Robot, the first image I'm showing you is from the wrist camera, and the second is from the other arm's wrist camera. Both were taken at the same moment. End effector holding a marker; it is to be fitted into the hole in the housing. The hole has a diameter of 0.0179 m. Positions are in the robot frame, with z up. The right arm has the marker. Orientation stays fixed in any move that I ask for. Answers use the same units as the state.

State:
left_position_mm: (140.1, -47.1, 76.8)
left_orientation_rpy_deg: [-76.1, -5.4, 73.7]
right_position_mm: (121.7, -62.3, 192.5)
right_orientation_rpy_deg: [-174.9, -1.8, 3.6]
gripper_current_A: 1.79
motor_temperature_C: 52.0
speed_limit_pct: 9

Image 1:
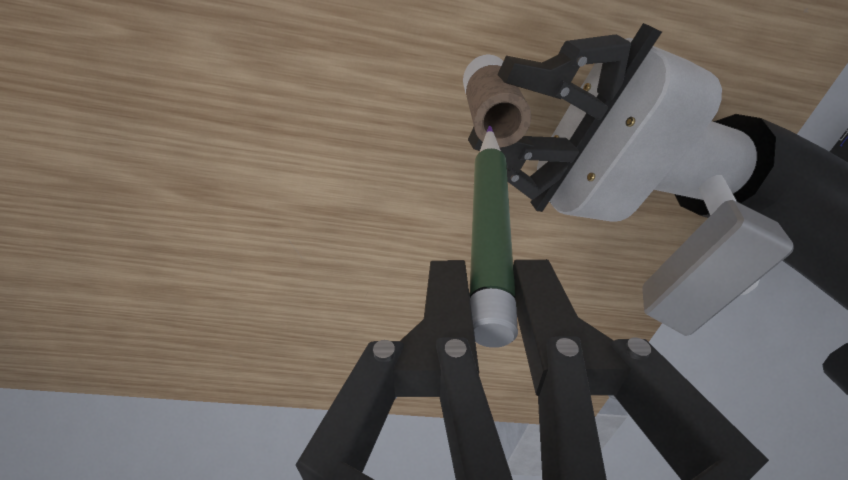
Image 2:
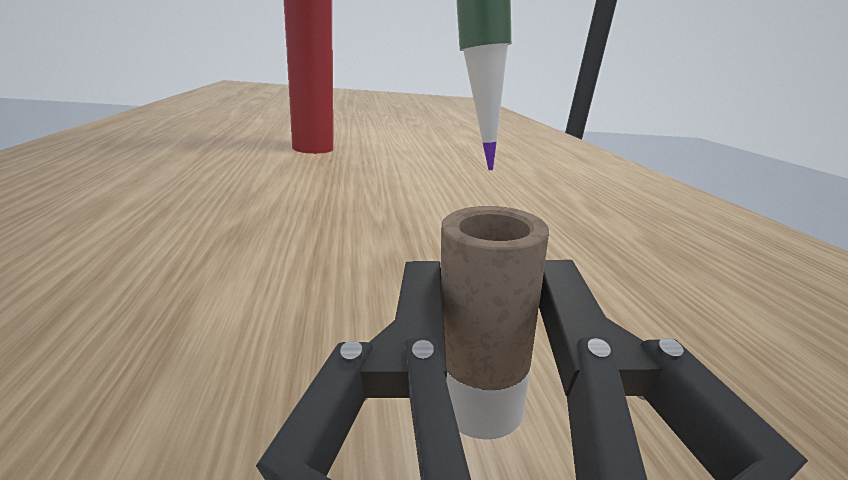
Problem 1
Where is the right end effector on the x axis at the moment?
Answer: 121.7
